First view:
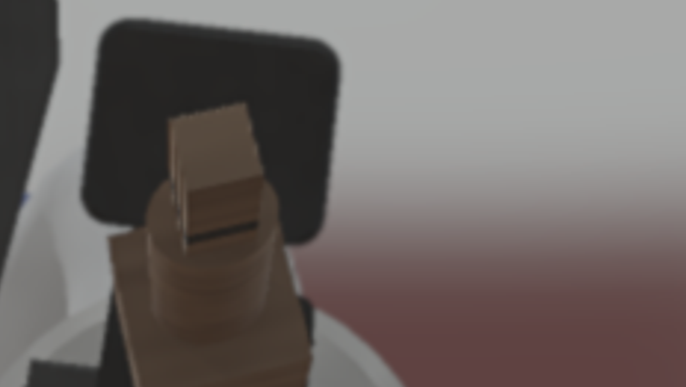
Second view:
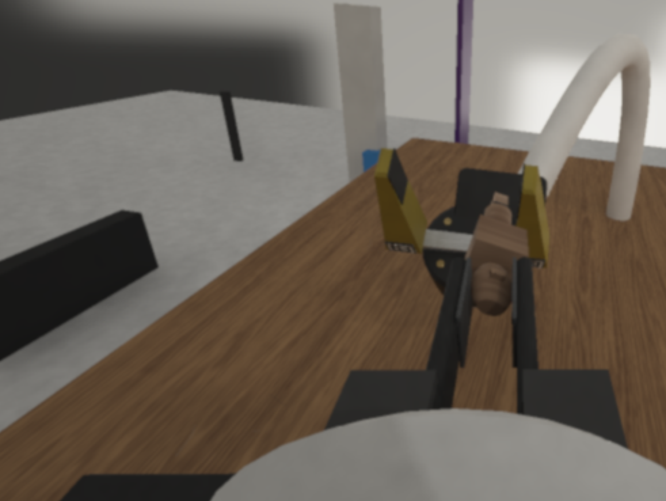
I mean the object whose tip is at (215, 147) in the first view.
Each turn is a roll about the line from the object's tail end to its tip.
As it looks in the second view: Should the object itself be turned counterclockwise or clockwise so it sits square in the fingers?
Counterclockwise
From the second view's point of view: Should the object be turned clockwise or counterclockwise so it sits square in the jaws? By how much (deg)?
21 deg counterclockwise
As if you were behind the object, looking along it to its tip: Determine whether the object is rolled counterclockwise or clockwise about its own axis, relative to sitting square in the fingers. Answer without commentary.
Clockwise
